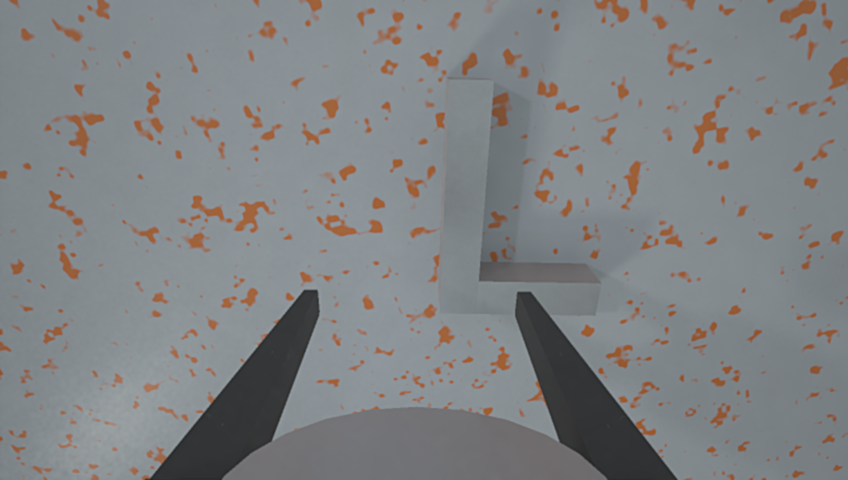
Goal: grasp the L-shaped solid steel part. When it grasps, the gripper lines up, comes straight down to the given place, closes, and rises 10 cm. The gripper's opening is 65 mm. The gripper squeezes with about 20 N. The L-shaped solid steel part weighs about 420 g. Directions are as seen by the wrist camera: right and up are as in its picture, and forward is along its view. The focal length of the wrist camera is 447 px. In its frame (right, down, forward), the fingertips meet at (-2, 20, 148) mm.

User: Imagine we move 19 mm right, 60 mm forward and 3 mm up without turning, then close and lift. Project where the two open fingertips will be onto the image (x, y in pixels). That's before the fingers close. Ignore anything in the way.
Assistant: (389, 276) and (529, 277)

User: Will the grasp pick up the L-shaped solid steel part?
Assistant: No.
